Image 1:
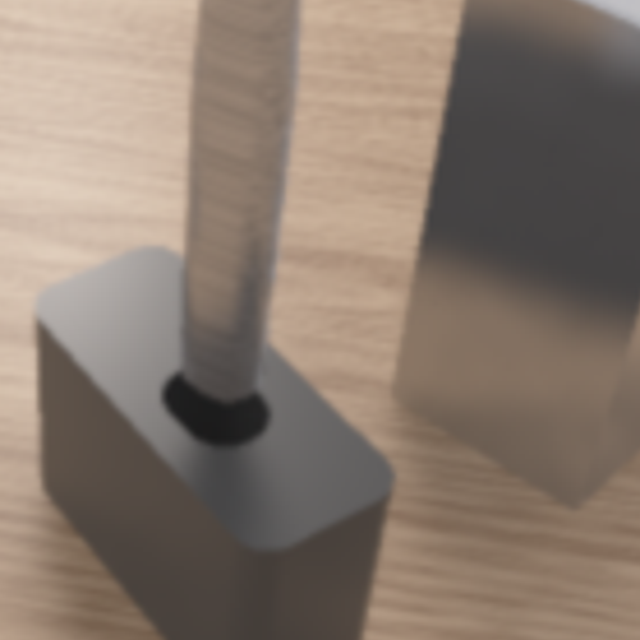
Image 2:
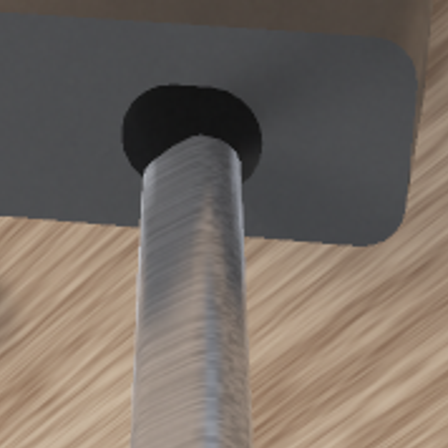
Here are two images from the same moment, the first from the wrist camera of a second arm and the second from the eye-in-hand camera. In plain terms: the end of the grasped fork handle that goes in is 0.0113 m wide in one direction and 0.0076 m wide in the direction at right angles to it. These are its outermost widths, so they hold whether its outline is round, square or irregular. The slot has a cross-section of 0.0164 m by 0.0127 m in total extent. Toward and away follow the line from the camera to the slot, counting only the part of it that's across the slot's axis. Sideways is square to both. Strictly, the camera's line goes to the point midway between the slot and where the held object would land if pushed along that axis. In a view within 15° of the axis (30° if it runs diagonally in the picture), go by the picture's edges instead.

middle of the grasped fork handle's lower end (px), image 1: (220, 383)
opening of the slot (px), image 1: (215, 404)
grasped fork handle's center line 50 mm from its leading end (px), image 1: (239, 140)
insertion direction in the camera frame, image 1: [0.06, 0.66, 0.75]
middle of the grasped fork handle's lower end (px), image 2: (191, 158)
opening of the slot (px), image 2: (191, 140)
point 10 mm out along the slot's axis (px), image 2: (175, 172)
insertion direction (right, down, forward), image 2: [0.18, -0.55, 0.82]
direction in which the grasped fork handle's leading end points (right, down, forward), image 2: [0.00, -0.67, 0.74]
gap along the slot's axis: 4.9 mm
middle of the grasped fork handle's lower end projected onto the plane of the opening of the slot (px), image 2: (198, 142)
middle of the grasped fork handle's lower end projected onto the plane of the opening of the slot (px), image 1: (218, 409)
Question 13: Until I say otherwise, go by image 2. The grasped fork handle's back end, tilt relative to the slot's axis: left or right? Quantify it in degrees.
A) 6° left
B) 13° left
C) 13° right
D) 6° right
C
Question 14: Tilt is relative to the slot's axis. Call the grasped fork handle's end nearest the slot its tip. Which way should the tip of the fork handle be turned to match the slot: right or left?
Right
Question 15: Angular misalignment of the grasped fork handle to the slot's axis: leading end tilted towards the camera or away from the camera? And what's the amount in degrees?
towards, 3°
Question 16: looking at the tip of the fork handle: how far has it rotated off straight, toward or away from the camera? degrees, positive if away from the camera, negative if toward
-3°
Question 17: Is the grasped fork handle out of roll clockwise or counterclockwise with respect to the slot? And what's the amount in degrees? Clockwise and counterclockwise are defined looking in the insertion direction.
counterclockwise, 30°
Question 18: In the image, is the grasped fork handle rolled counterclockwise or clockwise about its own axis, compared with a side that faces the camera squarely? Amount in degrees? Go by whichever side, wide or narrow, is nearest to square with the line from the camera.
counterclockwise, 30°
